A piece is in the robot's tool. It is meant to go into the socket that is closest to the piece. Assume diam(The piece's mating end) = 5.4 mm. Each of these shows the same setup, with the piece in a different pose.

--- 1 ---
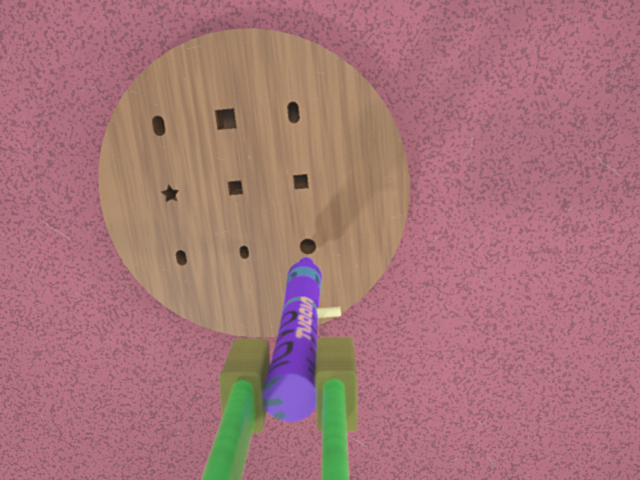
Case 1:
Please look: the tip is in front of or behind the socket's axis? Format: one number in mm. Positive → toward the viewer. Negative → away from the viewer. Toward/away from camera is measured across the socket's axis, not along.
-3.1
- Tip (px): (306, 264)
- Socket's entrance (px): (307, 246)

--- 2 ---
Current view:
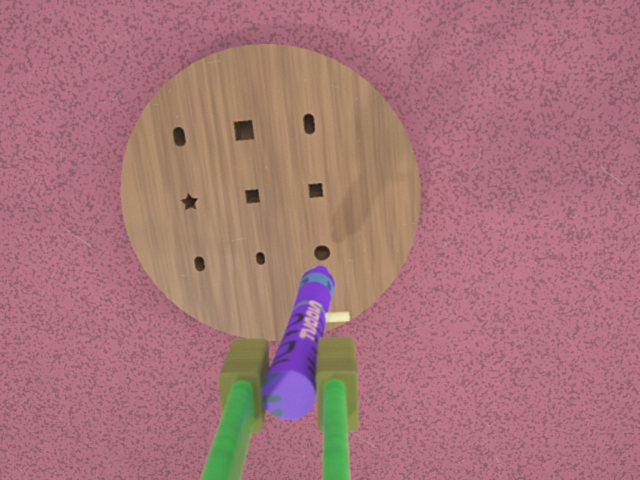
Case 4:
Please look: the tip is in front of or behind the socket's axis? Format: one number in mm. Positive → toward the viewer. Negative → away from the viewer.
-2.0
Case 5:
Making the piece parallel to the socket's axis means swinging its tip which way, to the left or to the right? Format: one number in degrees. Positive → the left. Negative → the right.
+4
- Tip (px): (320, 272)
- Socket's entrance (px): (322, 253)

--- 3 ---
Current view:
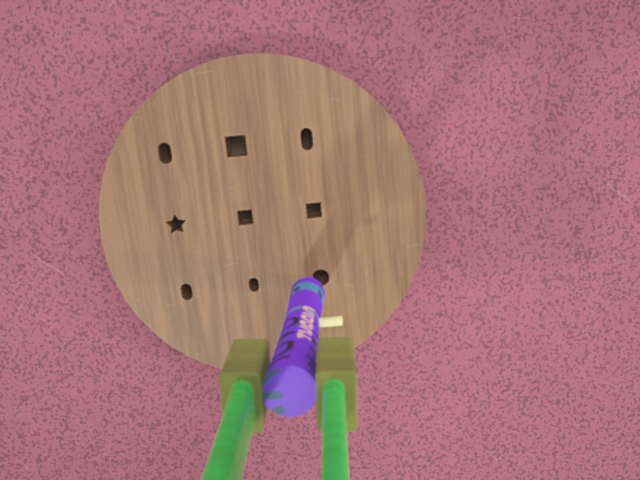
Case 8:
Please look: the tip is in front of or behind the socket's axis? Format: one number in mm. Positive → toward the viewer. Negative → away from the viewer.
-1.6
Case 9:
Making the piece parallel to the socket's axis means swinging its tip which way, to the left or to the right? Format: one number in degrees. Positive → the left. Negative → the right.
+4
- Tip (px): (309, 283)
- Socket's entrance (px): (320, 277)

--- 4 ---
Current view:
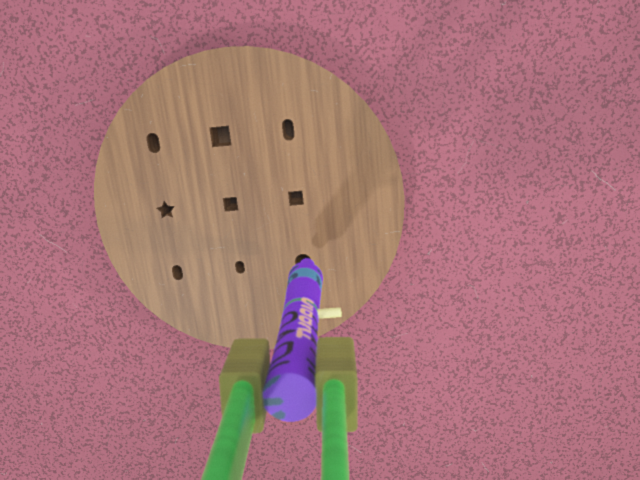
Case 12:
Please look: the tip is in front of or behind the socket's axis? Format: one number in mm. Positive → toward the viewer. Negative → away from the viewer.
+2.8
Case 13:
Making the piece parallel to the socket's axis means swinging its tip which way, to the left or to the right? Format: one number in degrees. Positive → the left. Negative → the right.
0
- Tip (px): (307, 265)
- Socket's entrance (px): (303, 261)

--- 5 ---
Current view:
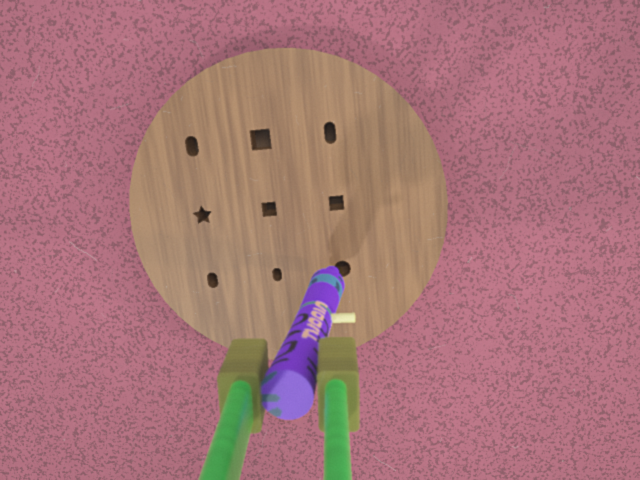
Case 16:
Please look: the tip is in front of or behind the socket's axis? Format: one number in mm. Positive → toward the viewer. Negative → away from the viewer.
+0.5
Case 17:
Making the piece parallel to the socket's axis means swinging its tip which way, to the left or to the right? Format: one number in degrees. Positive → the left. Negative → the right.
+7
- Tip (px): (331, 272)
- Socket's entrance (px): (342, 268)

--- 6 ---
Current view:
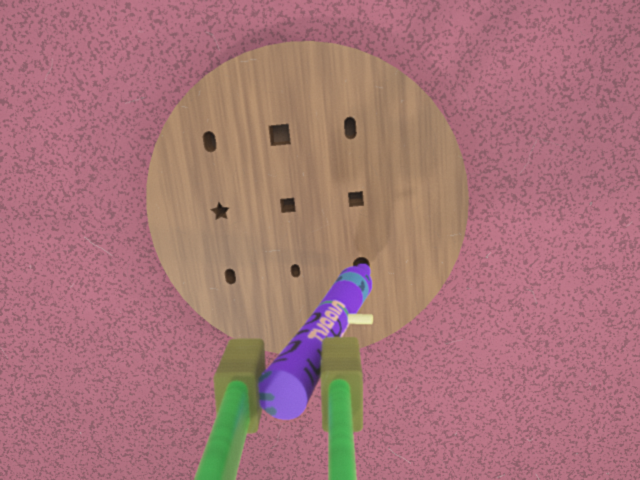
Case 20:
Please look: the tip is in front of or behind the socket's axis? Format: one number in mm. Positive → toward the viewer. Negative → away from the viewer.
+0.2
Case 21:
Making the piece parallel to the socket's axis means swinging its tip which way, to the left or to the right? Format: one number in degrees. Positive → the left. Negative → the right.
+15
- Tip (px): (363, 270)
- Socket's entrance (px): (361, 265)

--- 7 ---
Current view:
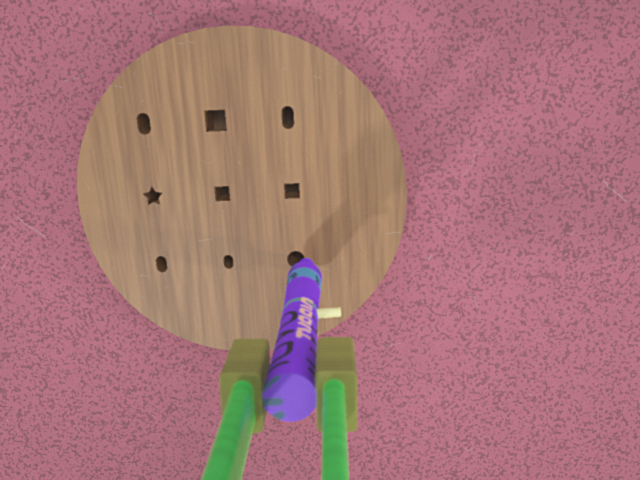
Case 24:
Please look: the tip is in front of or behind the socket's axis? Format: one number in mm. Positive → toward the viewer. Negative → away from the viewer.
-1.4
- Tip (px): (306, 265)
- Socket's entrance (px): (295, 259)

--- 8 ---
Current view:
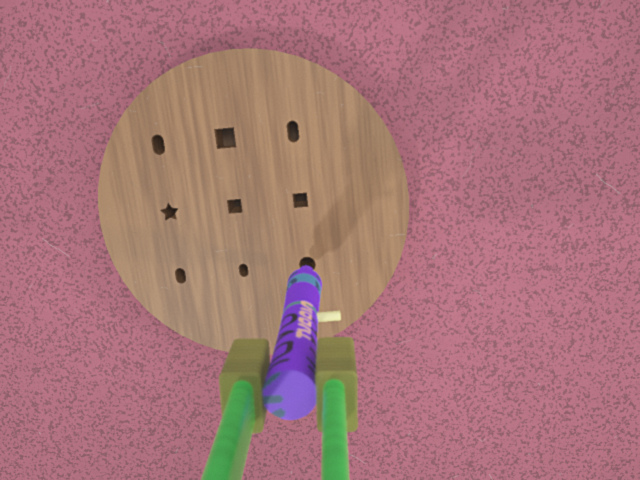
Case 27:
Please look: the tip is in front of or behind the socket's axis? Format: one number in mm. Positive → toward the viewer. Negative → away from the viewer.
0.0
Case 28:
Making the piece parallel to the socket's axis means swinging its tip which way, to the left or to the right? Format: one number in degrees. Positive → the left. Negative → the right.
0
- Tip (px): (306, 272)
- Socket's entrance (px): (307, 264)
